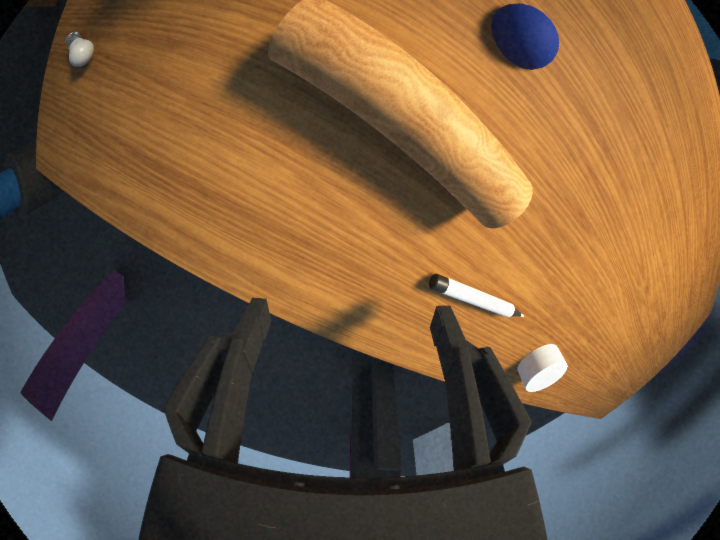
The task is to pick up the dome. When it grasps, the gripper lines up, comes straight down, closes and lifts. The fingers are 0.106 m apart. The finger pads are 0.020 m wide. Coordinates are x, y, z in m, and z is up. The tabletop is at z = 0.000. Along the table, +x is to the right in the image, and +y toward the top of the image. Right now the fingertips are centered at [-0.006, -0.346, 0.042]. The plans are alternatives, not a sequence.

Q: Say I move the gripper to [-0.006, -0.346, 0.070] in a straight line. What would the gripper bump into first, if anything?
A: Nothing

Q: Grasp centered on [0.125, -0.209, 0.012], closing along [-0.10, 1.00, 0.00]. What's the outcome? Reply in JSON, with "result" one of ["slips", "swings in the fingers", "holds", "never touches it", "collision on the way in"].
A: {"result": "collision on the way in"}
